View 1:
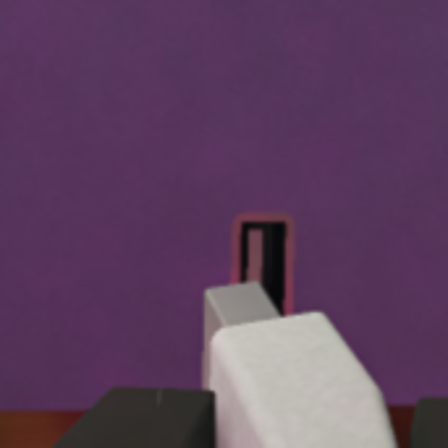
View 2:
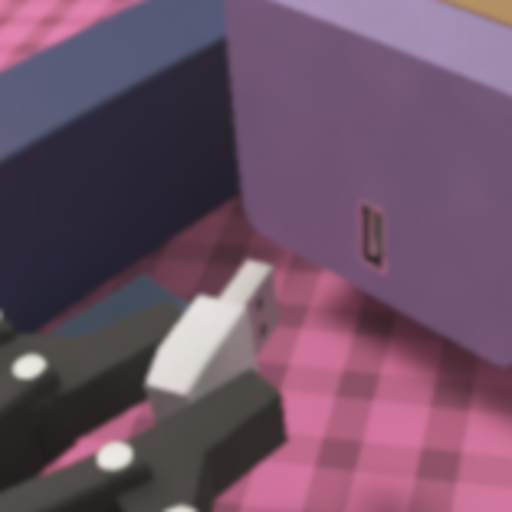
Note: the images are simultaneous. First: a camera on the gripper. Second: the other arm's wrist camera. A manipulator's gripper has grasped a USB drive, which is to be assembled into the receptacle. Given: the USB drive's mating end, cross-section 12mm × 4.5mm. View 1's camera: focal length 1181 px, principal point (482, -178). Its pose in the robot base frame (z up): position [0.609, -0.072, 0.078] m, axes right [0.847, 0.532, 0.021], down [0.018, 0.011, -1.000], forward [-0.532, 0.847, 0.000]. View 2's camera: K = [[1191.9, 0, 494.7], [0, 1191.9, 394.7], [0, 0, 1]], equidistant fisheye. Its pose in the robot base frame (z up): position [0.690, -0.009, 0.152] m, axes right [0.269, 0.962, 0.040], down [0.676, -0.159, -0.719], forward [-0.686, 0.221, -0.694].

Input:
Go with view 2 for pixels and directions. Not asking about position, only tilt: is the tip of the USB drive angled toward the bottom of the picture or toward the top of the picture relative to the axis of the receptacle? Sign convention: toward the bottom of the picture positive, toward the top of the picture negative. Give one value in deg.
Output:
-15

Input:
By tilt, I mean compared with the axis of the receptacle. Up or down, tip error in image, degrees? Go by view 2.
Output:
Up 15°

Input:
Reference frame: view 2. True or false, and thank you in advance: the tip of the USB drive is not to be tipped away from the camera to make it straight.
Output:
True

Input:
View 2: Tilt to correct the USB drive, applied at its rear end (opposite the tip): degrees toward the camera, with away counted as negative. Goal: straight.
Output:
-14°

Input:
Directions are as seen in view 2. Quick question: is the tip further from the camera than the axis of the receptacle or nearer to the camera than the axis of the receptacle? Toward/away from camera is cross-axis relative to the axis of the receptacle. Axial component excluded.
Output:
nearer

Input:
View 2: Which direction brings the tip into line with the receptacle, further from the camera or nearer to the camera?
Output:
further

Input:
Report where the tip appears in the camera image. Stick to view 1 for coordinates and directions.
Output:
(230, 356)

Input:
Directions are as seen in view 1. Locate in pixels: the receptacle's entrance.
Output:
(262, 279)

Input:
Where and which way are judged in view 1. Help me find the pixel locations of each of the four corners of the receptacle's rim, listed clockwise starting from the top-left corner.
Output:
(240, 220), (286, 220), (284, 337), (238, 338)

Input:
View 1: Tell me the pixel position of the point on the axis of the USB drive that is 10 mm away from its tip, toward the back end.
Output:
(260, 414)

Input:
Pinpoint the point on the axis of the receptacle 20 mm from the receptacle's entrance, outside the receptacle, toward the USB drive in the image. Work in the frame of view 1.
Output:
(236, 368)

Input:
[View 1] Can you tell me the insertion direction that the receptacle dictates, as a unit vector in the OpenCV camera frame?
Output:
[-0.07, 0.00, 1.00]

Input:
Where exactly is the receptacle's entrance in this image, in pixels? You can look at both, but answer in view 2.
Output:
(372, 237)

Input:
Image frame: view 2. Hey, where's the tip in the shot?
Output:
(264, 292)

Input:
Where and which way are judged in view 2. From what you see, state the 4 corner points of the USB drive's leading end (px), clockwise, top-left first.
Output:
(247, 260), (273, 265), (280, 323), (255, 317)

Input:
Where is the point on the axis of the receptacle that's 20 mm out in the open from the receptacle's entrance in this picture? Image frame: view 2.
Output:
(290, 292)

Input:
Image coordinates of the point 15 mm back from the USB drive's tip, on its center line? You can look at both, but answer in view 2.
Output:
(221, 352)

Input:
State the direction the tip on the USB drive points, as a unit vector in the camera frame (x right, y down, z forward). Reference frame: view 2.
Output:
[0.30, -0.66, 0.68]

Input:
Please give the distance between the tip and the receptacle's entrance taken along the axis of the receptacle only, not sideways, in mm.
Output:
25.6 mm

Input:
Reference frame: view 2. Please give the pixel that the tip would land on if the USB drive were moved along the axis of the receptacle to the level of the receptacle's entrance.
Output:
(373, 220)

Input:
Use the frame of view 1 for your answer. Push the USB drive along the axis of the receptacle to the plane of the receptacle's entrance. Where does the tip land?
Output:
(265, 244)

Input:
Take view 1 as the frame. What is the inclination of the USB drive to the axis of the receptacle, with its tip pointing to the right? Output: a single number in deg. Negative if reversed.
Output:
-20
